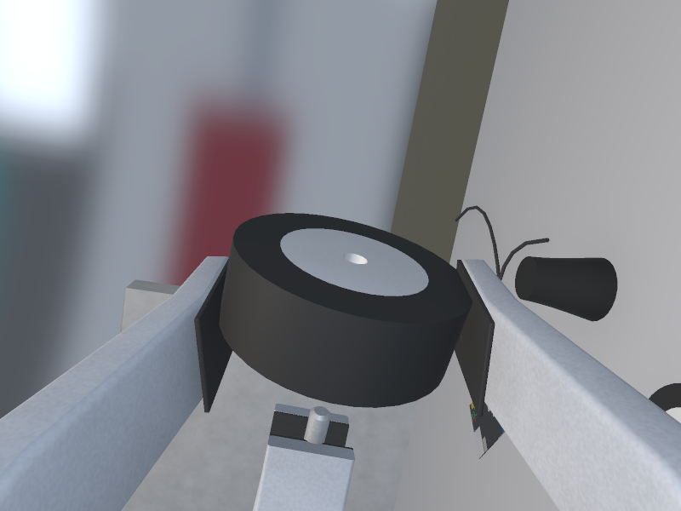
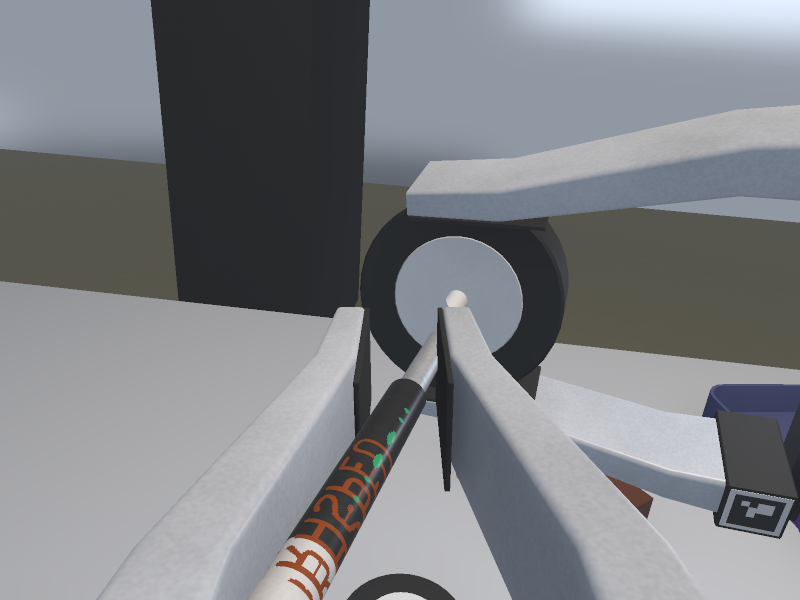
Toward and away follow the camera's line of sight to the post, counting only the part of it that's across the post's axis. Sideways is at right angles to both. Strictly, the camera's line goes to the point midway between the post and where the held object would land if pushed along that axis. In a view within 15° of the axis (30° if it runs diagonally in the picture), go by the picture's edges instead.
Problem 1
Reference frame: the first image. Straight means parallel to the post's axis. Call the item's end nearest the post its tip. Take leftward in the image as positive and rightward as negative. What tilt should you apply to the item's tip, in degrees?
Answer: -2°

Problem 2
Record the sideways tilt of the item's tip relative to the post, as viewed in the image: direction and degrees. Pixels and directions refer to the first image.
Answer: Left, 2°

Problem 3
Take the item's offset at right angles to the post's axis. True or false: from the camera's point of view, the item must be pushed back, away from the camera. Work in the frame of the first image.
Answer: False

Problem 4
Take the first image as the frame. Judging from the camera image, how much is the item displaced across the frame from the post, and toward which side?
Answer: 1 mm toward the left

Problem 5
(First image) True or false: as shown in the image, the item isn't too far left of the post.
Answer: False
